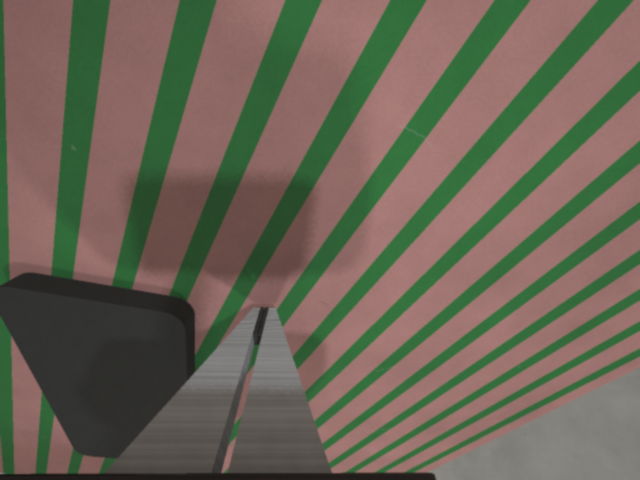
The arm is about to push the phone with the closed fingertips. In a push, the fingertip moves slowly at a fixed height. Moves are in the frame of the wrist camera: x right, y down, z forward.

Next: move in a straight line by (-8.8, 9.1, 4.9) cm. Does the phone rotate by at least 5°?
Yes
